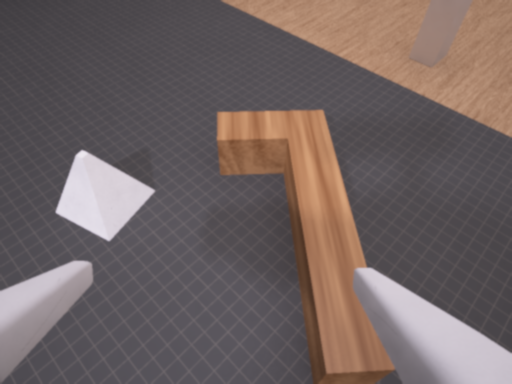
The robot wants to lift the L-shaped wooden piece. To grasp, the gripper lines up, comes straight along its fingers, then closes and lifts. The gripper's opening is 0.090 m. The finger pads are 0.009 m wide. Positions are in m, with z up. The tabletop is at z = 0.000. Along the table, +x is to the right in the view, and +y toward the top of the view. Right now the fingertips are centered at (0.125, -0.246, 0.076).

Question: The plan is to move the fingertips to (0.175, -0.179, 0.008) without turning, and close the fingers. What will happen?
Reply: It's held firmly, and lifts cleanly.

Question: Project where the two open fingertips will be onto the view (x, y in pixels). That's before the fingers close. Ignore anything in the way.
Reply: (242, 221) and (386, 225)

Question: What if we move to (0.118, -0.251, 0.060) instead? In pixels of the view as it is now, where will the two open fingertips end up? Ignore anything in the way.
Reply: (83, 303) and (324, 309)

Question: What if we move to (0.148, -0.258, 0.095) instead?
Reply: (135, 280) and (453, 288)

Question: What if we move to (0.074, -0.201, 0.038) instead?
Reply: (42, 222) and (218, 226)

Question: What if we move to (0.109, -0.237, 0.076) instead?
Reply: (52, 249) and (303, 255)

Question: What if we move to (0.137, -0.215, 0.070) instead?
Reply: (147, 209) and (363, 215)

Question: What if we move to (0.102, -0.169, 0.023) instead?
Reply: (122, 192) and (271, 196)

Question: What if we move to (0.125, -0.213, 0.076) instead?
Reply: (116, 195) and (338, 201)
